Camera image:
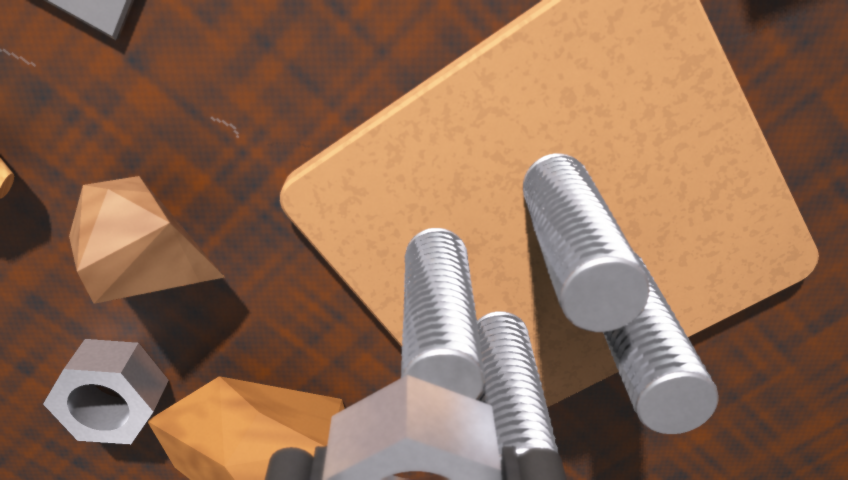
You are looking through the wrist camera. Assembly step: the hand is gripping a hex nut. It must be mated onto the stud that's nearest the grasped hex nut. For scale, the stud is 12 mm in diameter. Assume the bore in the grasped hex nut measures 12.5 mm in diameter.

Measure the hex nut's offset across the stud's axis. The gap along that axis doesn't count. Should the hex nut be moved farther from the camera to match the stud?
Yes
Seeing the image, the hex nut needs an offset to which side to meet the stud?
The right
